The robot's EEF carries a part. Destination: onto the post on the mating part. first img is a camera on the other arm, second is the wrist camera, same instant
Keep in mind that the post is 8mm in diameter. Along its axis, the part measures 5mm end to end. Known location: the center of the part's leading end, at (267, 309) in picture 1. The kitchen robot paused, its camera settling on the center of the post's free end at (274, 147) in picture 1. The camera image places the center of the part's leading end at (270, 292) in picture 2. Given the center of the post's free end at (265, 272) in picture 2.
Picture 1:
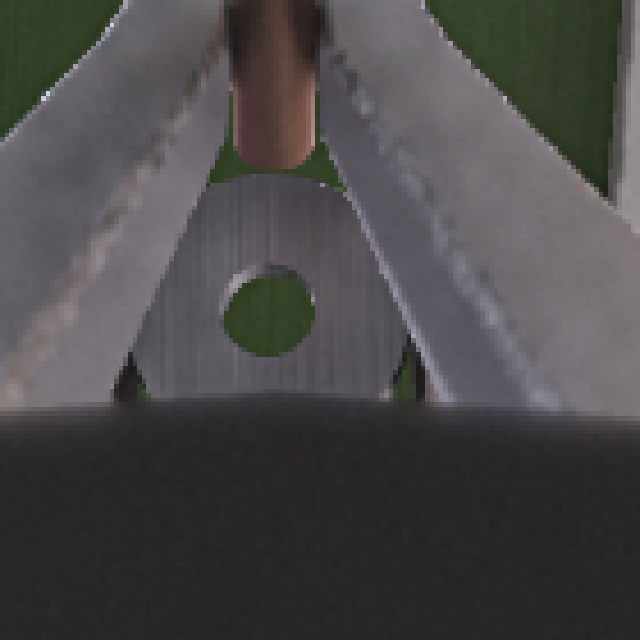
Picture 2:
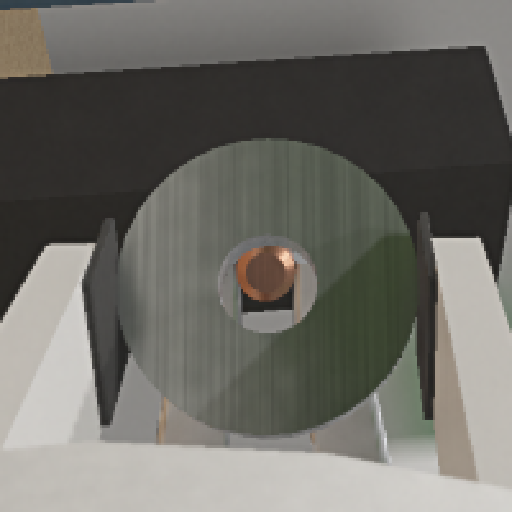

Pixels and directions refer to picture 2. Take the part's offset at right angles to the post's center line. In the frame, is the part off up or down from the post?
up

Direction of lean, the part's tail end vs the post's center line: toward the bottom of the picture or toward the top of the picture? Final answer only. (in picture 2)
Up

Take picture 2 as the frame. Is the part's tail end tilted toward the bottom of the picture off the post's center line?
No

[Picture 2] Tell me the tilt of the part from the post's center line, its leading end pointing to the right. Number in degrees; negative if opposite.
3

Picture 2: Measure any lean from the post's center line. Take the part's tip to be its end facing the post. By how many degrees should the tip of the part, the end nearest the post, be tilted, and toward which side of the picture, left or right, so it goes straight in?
3° to the left
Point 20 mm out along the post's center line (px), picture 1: (274, 265)
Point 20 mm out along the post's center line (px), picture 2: (264, 291)
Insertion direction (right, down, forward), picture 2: [-0.07, -0.12, 0.99]
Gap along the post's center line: 30.1 mm
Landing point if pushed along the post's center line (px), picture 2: (270, 264)
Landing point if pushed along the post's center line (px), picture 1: (266, 138)
